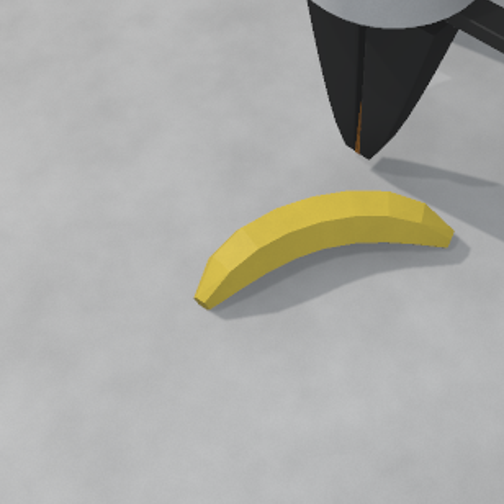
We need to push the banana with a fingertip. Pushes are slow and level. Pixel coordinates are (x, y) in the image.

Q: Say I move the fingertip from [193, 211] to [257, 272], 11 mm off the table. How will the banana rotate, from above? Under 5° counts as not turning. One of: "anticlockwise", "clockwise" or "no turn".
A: anticlockwise
